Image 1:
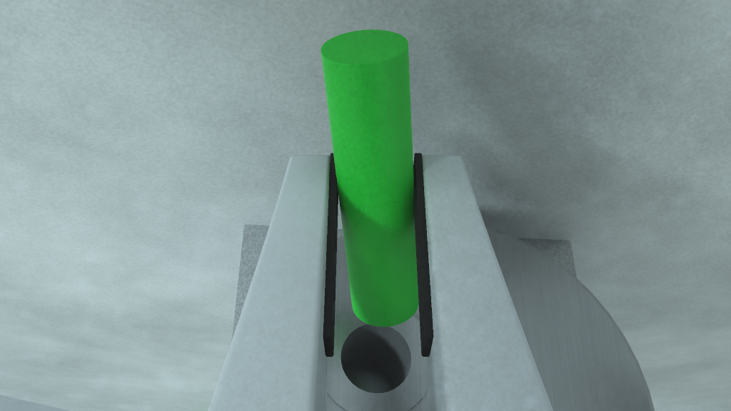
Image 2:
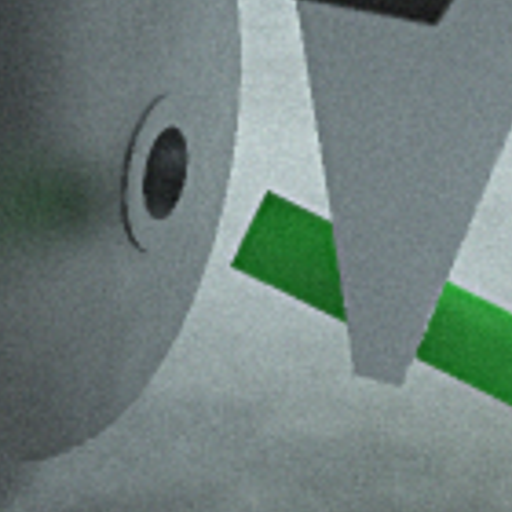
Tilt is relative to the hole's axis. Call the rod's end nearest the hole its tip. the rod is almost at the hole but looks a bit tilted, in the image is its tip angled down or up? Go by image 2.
its tip is angled up.

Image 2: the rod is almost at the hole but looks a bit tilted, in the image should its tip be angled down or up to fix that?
its tip should be angled down.

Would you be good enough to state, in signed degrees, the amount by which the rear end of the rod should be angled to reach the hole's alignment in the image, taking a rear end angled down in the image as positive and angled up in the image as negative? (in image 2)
-16°

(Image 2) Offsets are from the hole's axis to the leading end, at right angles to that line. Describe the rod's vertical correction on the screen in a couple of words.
Move it up

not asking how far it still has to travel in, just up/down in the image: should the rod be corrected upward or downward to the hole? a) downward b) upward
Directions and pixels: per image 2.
b

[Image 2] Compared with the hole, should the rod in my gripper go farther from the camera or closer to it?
It should go closer to the camera.

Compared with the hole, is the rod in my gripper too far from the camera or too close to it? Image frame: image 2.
It's too far from the camera.

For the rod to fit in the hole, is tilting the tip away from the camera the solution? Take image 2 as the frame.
Yes
